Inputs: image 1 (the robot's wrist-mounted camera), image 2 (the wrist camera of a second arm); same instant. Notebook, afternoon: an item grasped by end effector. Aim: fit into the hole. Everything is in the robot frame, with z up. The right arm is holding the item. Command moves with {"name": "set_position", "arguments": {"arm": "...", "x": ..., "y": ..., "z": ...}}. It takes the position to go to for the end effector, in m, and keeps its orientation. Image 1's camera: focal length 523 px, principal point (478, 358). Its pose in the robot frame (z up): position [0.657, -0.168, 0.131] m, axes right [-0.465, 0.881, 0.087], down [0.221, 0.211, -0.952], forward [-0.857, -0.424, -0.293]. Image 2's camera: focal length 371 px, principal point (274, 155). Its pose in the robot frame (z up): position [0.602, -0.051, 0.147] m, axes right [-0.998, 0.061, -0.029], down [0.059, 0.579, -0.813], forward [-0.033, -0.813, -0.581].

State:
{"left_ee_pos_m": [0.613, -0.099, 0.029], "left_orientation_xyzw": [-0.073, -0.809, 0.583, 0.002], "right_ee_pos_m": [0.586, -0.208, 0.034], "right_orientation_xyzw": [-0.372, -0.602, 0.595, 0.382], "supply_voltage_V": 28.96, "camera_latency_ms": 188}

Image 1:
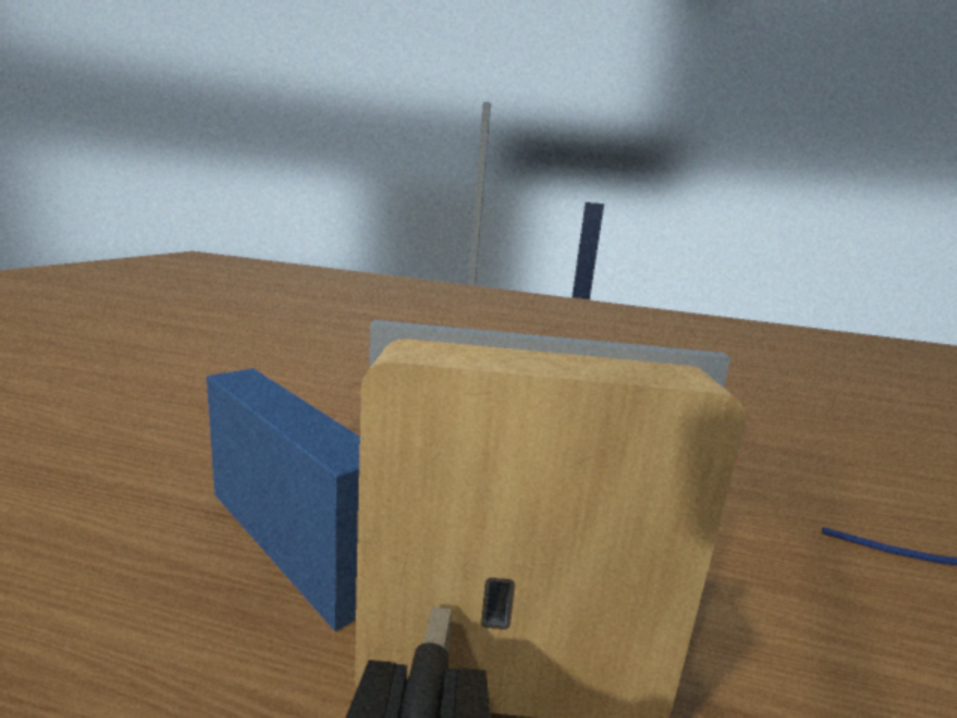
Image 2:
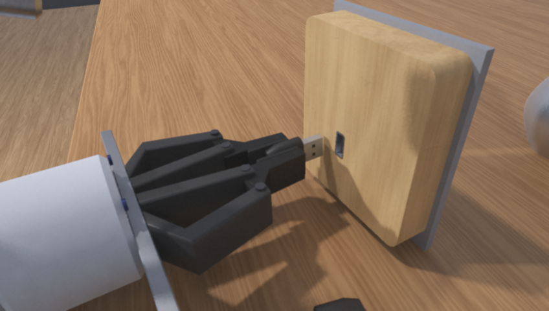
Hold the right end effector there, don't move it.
{"name": "set_position", "arguments": {"arm": "right", "x": 0.586, "y": -0.208, "z": 0.034}}
